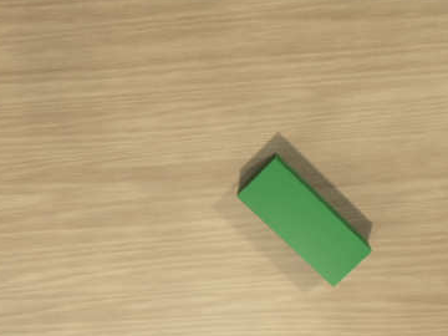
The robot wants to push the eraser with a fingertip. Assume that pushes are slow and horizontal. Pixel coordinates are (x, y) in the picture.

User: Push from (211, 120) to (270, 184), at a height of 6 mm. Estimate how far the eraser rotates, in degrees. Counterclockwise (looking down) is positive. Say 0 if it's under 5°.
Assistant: 0
